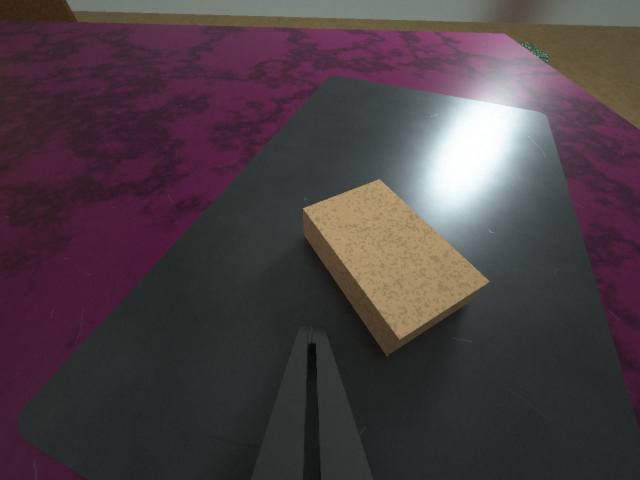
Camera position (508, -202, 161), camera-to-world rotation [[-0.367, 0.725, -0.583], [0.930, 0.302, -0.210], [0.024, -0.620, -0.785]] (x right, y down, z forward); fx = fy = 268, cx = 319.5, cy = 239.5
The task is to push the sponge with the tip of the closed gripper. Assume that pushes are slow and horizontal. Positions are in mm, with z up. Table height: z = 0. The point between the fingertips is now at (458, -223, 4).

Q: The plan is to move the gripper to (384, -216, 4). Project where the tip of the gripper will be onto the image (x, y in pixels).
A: (359, 243)

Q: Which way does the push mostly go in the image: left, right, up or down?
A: up

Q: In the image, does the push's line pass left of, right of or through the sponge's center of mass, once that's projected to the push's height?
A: Left of it

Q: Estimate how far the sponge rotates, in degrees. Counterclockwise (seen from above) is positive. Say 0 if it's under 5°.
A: -22

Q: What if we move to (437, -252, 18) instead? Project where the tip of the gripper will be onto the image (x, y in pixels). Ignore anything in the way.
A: (280, 275)
